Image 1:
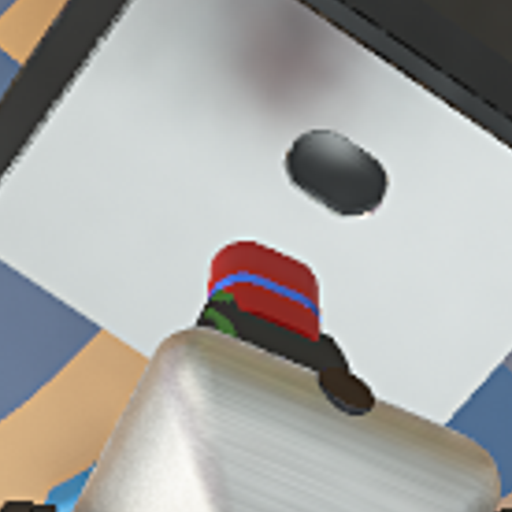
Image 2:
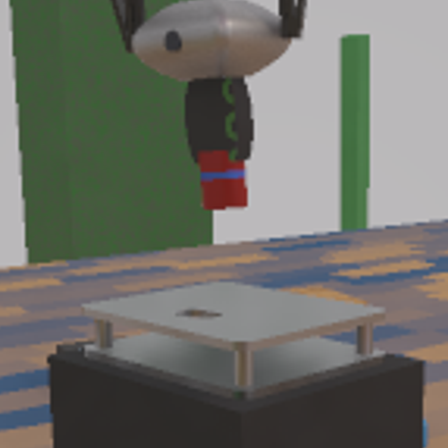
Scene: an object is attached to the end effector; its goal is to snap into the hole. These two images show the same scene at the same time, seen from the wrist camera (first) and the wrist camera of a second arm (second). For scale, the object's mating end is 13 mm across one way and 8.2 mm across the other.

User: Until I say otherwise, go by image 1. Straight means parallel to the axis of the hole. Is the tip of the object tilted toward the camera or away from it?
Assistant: toward
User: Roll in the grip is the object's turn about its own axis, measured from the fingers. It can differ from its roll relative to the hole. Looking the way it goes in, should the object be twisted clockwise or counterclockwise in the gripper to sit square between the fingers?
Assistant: It should be twisted counterclockwise in the gripper.
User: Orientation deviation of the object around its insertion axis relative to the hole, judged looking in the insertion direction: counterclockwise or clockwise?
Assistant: counterclockwise
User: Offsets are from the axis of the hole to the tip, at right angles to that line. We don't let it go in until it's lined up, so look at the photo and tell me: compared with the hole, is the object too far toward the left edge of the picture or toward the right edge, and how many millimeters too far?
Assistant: Toward the left edge, 8 mm
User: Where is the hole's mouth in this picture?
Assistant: (336, 174)
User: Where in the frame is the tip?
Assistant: (263, 278)
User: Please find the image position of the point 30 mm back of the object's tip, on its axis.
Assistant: (265, 439)
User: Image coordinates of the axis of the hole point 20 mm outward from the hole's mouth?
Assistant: (335, 243)
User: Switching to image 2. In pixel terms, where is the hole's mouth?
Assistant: (198, 313)
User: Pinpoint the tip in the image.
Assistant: (225, 208)
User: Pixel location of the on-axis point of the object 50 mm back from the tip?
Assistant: (210, 13)
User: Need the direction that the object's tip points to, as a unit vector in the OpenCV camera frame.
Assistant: [0.07, 0.98, 0.18]
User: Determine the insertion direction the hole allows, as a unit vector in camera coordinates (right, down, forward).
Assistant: [0.01, 0.97, 0.23]
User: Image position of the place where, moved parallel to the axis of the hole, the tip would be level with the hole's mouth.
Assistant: (227, 313)
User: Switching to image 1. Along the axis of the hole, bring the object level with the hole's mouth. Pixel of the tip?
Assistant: (276, 175)
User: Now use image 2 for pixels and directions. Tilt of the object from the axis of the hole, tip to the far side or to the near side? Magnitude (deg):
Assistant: near side, 3°
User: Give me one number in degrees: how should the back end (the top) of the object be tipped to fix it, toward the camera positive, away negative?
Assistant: +3°
